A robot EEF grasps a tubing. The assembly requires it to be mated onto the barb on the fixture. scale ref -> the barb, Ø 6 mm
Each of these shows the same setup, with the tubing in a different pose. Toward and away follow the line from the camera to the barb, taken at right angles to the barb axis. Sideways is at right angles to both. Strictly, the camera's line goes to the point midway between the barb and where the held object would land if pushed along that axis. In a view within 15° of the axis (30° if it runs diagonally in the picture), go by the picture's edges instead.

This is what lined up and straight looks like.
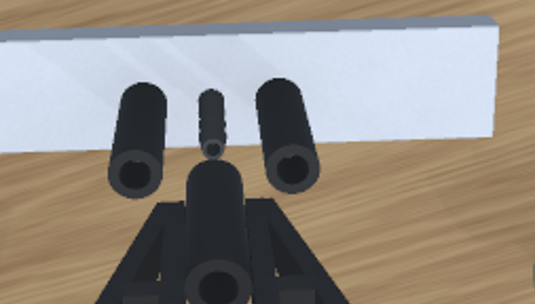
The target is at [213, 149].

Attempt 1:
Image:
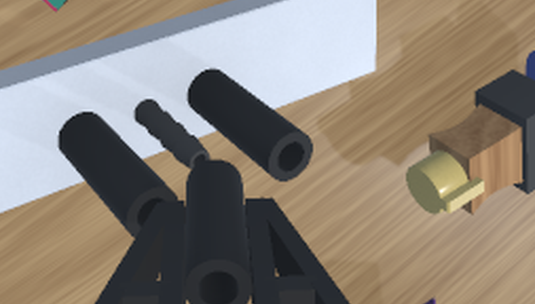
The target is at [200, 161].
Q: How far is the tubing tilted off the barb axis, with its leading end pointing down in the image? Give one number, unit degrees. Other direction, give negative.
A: -21
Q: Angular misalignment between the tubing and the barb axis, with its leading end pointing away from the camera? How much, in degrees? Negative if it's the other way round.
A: +23
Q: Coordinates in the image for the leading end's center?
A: [214, 183]
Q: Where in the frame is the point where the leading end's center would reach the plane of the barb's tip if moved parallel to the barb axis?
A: [196, 166]
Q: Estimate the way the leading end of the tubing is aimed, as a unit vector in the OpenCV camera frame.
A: [-0.01, -0.27, 0.96]

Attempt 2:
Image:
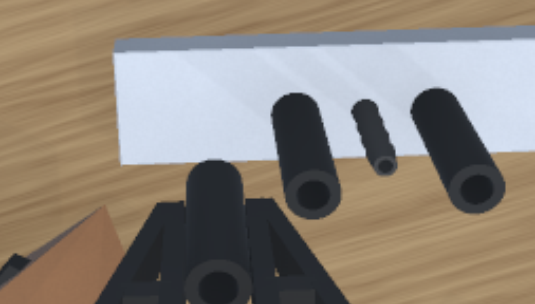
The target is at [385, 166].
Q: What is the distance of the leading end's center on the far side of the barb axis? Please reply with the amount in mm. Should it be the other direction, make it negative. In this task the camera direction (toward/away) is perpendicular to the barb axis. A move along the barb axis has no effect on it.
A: -7.0
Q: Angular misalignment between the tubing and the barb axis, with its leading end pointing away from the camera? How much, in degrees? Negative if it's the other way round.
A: +2
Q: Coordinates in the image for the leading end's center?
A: [214, 183]
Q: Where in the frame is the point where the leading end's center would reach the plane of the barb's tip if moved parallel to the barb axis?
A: [213, 167]
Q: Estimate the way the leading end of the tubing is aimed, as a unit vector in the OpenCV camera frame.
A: [-0.01, -0.27, 0.96]

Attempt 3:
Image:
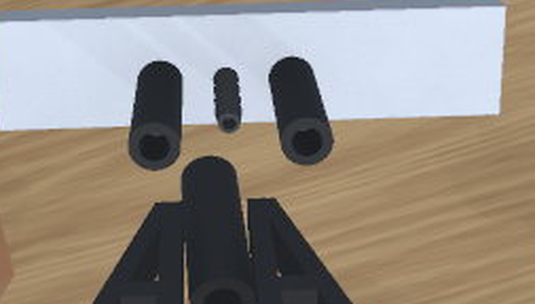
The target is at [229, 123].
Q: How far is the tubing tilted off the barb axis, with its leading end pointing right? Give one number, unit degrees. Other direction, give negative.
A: -3
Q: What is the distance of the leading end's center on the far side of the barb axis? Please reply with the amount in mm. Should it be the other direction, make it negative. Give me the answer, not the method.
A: +0.9
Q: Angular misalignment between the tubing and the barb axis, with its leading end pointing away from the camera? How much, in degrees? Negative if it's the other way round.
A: -8
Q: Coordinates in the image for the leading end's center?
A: [208, 177]
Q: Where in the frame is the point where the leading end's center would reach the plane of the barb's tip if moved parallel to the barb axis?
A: [207, 128]
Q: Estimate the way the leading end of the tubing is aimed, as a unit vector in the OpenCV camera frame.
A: [-0.07, -0.40, 0.92]

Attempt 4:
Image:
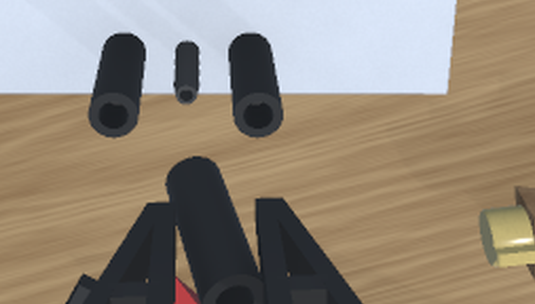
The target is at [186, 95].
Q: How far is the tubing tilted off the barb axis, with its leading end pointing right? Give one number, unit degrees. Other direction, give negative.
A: -12
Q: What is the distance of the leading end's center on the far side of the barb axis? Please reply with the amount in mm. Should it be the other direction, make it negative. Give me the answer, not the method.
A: +1.3
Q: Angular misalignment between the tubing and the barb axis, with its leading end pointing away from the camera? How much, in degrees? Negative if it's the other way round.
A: -5
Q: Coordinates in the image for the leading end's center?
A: [192, 179]
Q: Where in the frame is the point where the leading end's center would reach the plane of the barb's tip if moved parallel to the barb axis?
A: [193, 100]
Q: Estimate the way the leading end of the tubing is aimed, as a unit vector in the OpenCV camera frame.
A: [-0.23, -0.38, 0.90]
